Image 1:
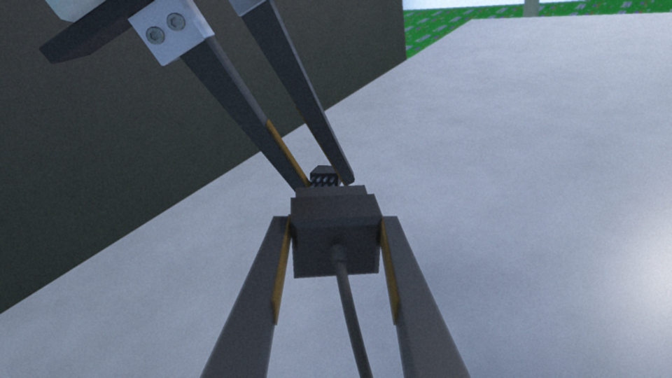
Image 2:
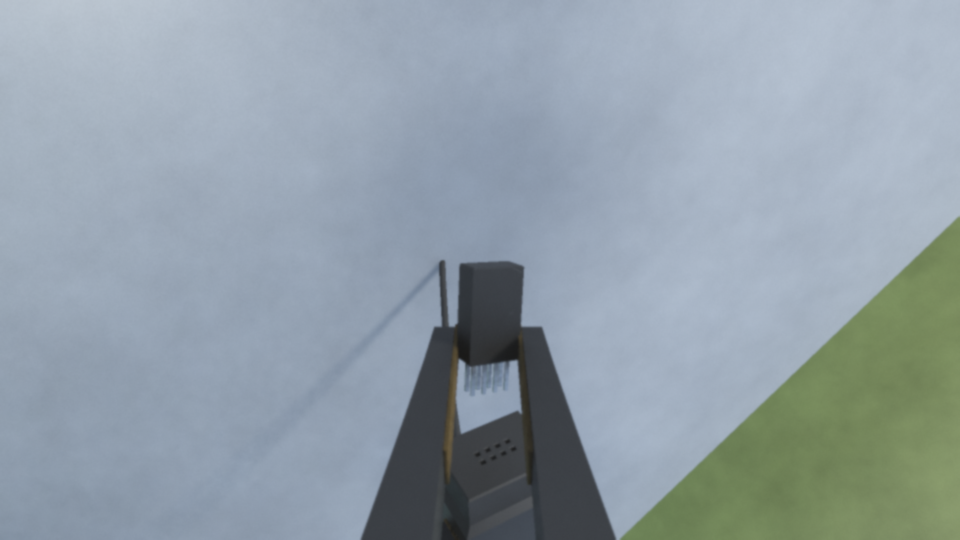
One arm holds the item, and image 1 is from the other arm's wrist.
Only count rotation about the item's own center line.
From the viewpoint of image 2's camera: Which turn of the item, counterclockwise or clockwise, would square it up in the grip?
Clockwise
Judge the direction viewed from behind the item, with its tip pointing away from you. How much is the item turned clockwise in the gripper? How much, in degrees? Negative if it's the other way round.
-28
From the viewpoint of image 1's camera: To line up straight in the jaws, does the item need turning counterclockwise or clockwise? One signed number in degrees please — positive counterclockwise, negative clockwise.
+28
